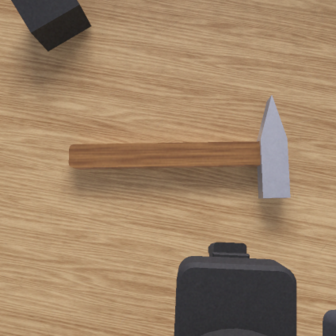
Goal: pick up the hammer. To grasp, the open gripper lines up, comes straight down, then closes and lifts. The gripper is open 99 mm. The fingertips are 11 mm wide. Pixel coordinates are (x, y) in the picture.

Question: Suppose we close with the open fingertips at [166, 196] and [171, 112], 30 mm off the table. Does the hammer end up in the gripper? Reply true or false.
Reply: false
